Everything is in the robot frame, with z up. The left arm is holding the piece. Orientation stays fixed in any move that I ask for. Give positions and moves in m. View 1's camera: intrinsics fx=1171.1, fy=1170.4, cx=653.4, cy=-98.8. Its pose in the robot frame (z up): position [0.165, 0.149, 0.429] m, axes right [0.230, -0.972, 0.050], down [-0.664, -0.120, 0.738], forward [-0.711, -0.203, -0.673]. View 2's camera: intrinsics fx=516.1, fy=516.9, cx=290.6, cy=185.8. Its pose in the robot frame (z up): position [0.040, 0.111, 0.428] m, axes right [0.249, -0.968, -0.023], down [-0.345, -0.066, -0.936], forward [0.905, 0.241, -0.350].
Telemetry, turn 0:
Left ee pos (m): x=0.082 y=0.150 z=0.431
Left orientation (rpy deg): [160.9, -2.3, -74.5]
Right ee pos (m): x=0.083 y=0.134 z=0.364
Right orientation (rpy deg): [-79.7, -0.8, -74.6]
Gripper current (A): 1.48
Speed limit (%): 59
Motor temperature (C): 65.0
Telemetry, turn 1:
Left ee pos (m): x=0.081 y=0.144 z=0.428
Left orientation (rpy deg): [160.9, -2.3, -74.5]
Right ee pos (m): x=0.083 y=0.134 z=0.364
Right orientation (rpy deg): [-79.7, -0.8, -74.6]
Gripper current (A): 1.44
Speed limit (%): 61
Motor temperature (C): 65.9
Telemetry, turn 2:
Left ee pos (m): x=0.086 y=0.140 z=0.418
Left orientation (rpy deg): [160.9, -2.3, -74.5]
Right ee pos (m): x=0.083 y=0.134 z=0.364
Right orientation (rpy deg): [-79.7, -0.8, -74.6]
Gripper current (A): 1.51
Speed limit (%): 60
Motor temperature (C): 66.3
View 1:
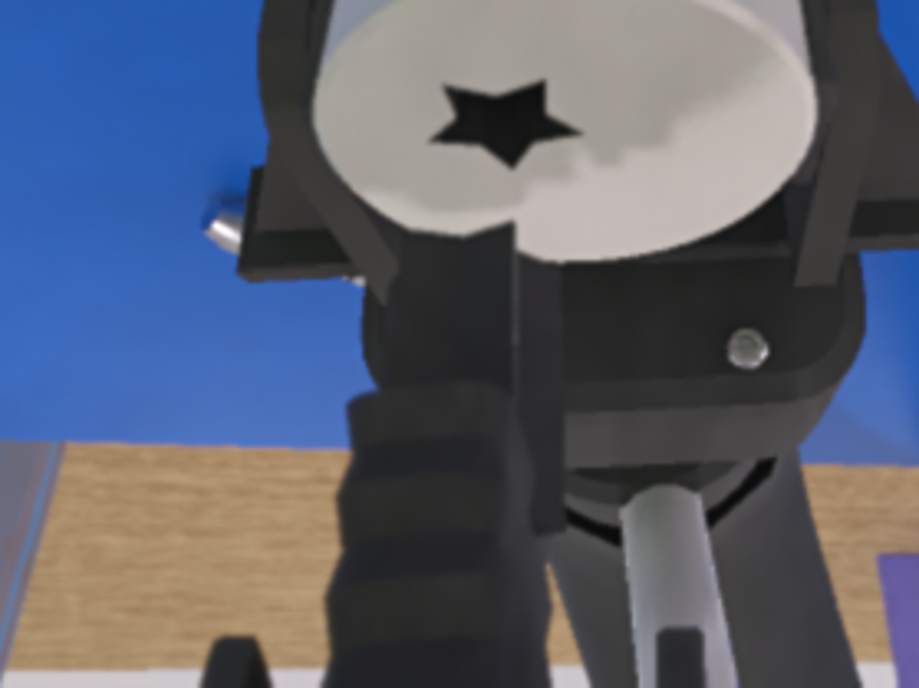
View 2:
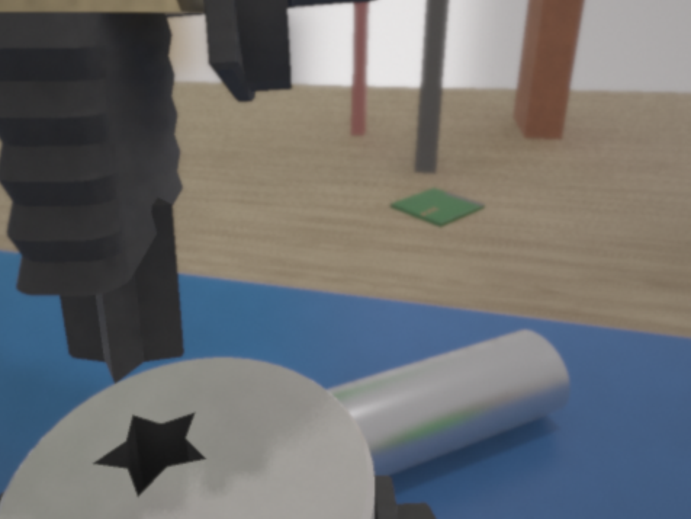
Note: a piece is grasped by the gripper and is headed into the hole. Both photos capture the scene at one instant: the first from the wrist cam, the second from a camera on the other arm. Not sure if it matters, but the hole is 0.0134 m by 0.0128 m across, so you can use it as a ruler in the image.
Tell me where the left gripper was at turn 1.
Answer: x=0.081 y=0.144 z=0.428
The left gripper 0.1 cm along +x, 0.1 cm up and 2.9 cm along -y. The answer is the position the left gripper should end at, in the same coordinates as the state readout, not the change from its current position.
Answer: x=0.087 y=0.111 z=0.419
